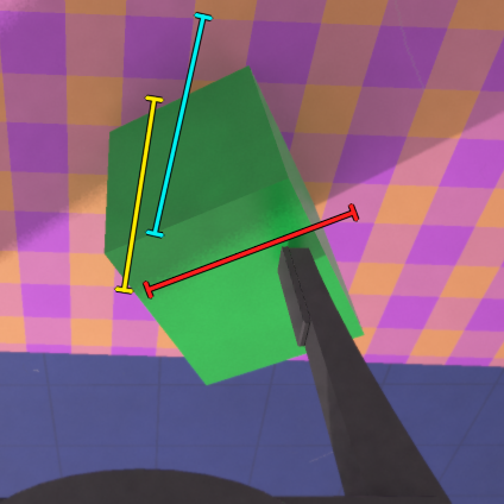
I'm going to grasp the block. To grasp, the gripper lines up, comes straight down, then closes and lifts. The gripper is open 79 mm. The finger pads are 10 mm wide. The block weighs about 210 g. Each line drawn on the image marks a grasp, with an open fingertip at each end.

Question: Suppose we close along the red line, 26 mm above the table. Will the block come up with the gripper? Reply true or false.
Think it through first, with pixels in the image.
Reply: Open fingertips: (148, 289) and (353, 212)
Way in: clear.
The fingers overlap it by 38 mm from their tips.
Width at the pads: 53 mm
Once gripped, the pads press on it head-on.
Weight: about 210 g
Center of mass: (227, 225), 20 mm horizontally from the middle of where it's gripped
The pads can hold that.
Answer: true
